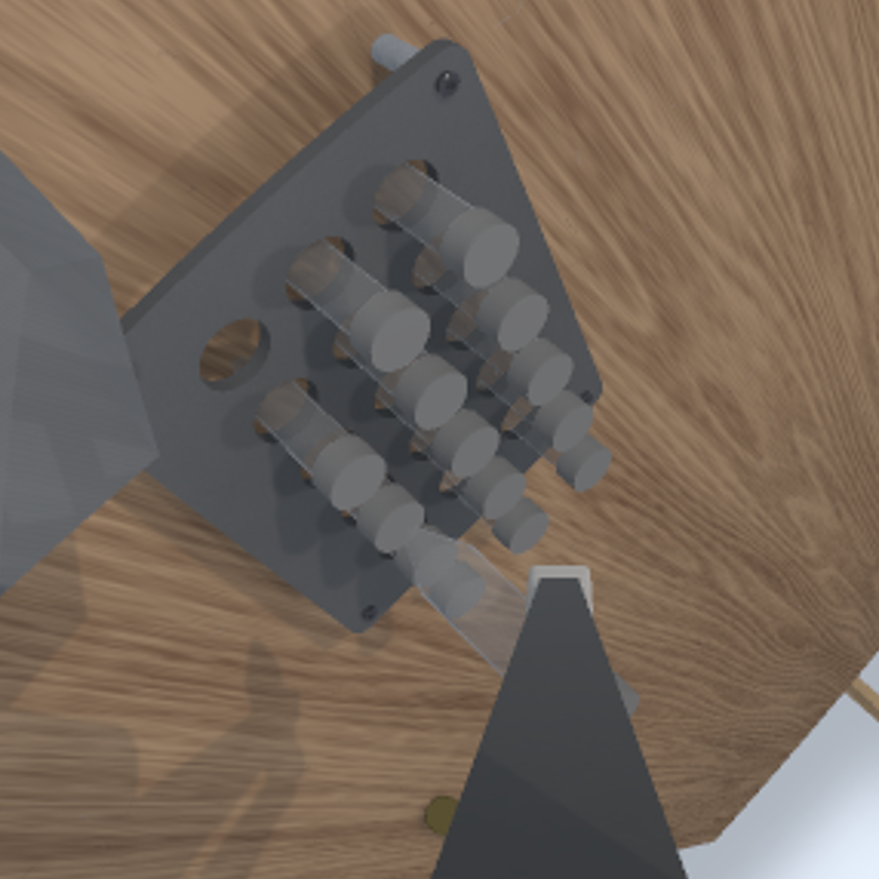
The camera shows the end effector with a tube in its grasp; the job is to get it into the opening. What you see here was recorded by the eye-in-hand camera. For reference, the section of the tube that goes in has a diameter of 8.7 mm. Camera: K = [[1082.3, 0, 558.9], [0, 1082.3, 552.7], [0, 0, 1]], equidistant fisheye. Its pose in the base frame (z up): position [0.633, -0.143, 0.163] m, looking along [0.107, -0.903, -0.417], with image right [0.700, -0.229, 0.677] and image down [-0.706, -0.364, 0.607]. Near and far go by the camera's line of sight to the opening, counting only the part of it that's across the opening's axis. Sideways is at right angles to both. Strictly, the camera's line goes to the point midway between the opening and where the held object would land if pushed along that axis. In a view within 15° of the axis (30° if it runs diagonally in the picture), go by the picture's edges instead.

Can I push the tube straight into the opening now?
Yes. It's lined up and straight, so push it straight in.

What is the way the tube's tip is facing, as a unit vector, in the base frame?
[0.01, -0.01, -1.00]

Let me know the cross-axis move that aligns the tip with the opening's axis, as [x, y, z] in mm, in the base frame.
[0.5, -0.5, 0.0]

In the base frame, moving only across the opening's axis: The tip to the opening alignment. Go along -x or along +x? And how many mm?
+x, 0.5 mm

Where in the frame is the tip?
[410, 533]

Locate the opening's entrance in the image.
[235, 355]

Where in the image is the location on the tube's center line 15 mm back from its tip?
[485, 608]

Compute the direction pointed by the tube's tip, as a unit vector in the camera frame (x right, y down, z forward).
[-0.67, -0.61, 0.42]

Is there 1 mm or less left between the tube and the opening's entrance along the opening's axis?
No

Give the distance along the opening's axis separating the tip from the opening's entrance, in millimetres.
44.6 mm

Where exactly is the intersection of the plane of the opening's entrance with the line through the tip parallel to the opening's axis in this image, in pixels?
[231, 356]
